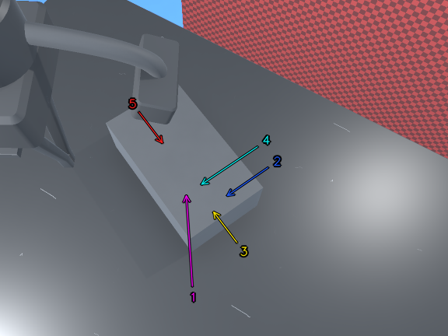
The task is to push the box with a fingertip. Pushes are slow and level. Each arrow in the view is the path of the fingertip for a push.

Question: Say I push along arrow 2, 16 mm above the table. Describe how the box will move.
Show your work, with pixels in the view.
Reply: The push goes from (268, 167) to (227, 195).
In the view, it goes mostly left.
The center of mass is at (183, 165). Projected to the push's height, it's at (184, 170).
The push's line passes below the center of mass.
Pushing left, below the center of mass, turns it clockwise.
Answer: It slides, and turns clockwise by about 15° (seen from above).
